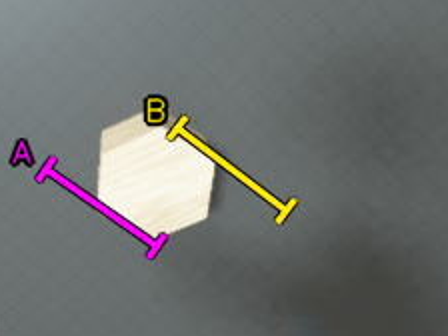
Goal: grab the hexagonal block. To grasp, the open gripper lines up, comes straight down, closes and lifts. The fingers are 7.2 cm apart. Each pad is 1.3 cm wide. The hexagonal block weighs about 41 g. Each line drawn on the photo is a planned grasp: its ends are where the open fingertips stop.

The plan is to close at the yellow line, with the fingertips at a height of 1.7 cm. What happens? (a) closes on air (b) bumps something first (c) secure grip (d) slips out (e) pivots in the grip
b
